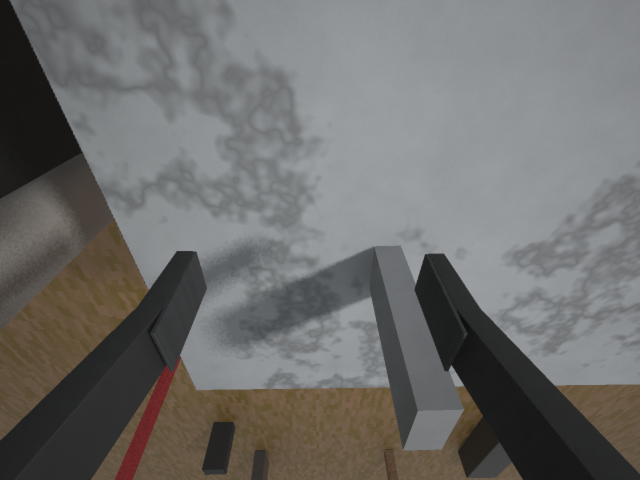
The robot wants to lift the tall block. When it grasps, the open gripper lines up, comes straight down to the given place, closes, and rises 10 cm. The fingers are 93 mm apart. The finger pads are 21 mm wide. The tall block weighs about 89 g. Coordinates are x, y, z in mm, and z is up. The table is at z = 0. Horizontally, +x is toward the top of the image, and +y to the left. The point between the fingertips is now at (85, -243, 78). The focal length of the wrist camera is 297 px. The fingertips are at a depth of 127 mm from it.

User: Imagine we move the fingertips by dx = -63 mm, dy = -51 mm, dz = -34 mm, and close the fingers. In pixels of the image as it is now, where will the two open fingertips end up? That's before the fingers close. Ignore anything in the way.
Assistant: (321, 306) and (463, 307)

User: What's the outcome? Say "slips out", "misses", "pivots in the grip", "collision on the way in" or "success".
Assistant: success

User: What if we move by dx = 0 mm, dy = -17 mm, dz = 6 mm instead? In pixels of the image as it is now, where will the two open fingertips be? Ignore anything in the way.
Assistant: (240, 279) and (464, 281)

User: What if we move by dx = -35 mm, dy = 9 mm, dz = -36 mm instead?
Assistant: (219, 272) and (375, 273)
